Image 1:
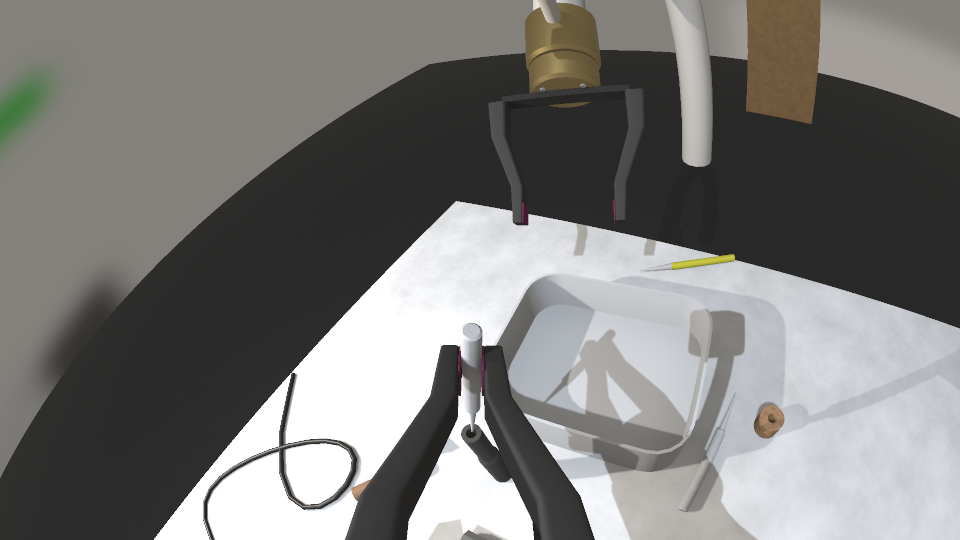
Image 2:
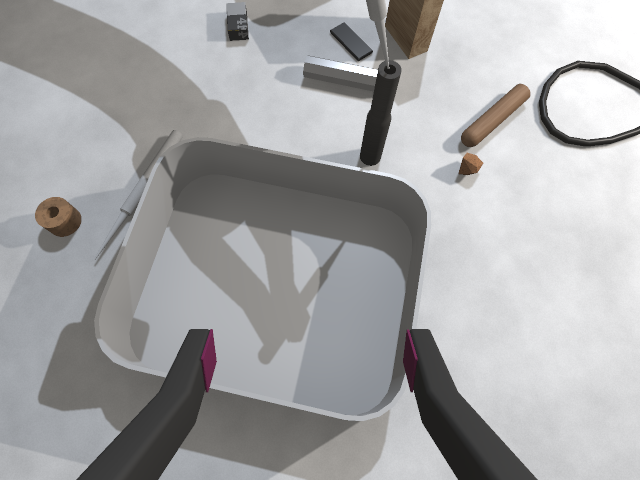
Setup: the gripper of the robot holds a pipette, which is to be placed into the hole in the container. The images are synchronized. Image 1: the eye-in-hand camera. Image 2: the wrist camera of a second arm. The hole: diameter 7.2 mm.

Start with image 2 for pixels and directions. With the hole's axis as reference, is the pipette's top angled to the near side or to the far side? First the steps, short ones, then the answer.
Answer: Tip at (388, 68)
30 mm back along its center line: (381, 29)
If it were straight, that would be at (397, 26)
The difference has a component of 3.7 px to the near side
At about 1.5 px/mm, that's 3.7 / 1.5 = 2.5 mm
Its top leans asin(2.5 / 30) = 5° that way, so its tip points to the far side
So: near side
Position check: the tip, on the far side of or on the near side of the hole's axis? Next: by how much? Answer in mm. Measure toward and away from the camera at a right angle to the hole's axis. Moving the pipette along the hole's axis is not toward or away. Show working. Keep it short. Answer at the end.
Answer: Image 2: tip at (388, 68), hole at (389, 69)
Image 1: tip at (472, 430), hole at (471, 433)
Let g be the gap along the axis, d the offset away from image 2's camera, and s the offset to the right in image 2
s ≈ -1.0 mm
In image 2 it looks 0.5 mm out along the axis: 0.67 g + 0.74 d = 0.5
In image 1 it looks 0.6 mm out along the axis: 0.47 g - 0.4 d + 0.79 s = 0.6
Solving: g = 2.0 mm, d = -1.1 mm
So: near side, 1.1 mm
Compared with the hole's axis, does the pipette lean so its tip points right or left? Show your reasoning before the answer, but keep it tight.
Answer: Tip at (388, 68)
30 mm back along its center line: (381, 29)
If it were straight, that would be at (397, 26)
The difference has a component of 15.6 px left
At about 1.96 px/mm, that's 15.6 / 1.96 = 8.0 mm
Its top leans asin(8.0 / 30) = 15° that way, so its tip points right
So: right
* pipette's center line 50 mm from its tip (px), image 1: (472, 398)
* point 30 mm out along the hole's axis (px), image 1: (456, 413)
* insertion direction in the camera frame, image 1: [0.26, 0.70, 0.66]
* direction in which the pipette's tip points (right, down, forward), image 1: [-0.01, 0.69, 0.72]
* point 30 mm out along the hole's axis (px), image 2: (399, 28)
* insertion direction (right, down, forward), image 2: [-0.01, 0.35, 0.94]
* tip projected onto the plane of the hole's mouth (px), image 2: (387, 70)
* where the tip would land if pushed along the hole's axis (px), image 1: (473, 432)
